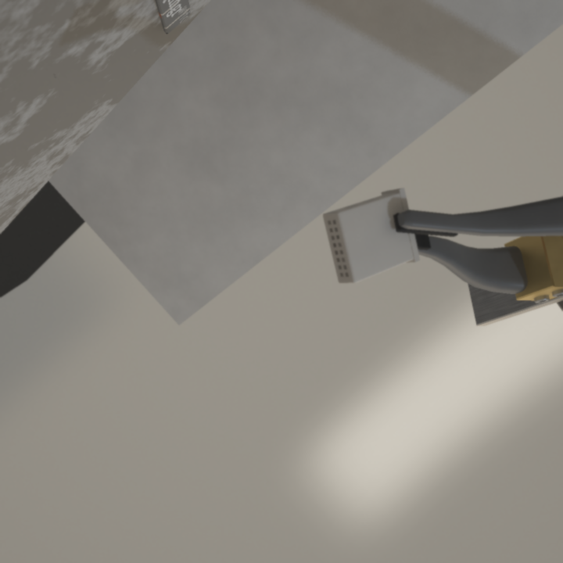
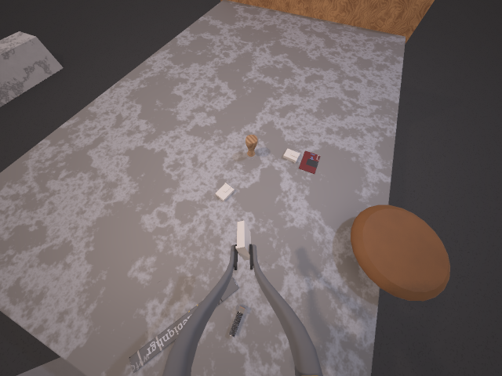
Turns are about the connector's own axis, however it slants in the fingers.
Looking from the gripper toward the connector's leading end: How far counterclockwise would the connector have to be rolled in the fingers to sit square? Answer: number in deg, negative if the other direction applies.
-17
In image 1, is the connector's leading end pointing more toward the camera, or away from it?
toward
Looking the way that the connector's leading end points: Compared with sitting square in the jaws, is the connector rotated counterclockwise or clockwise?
counterclockwise
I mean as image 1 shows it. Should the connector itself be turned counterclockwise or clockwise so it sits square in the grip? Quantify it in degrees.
counterclockwise, 17°
